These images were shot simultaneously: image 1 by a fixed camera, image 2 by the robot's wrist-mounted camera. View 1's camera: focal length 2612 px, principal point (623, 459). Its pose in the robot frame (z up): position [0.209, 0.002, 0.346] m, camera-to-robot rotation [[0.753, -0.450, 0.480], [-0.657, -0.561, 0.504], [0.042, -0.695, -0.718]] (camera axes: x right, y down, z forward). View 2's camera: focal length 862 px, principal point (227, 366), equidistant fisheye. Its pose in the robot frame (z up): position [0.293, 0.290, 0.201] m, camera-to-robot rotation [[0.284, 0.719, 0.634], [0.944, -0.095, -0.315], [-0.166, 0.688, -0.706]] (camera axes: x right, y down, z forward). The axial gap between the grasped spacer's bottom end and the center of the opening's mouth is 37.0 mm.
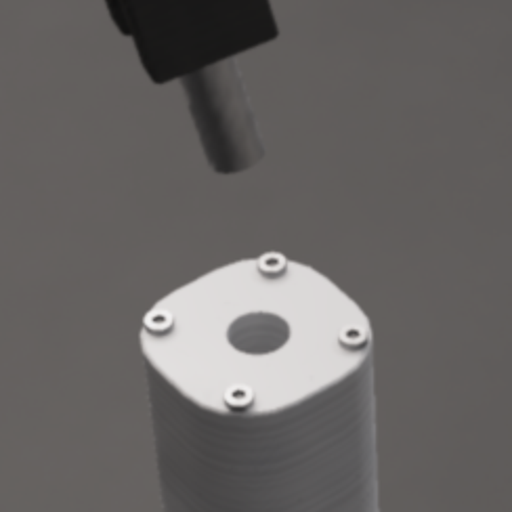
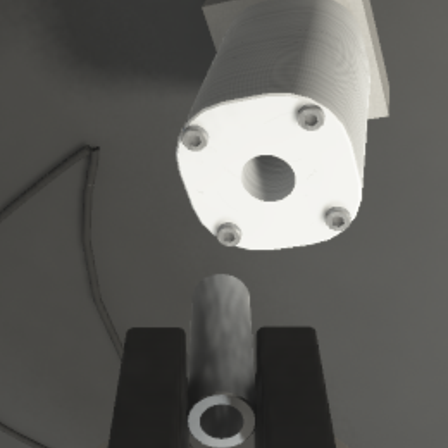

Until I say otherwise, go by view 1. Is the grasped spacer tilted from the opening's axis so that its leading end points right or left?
Right
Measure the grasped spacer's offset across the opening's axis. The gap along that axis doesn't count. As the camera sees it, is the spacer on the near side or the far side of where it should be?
the near side
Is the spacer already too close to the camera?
Yes
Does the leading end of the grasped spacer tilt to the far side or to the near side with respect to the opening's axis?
Near side
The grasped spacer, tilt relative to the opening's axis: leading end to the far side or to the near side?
Near side
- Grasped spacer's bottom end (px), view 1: (236, 156)
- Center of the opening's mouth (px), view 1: (258, 333)
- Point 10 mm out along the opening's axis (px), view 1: (254, 284)
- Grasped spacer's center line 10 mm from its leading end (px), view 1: (216, 98)
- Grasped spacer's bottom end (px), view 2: (220, 299)
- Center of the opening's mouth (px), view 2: (268, 178)
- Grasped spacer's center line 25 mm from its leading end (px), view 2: (221, 402)
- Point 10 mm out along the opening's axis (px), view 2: (260, 208)
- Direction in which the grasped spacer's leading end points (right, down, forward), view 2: [-0.01, -0.57, 0.82]
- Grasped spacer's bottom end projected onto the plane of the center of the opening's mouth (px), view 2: (256, 169)
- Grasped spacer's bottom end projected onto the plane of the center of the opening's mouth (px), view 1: (252, 344)
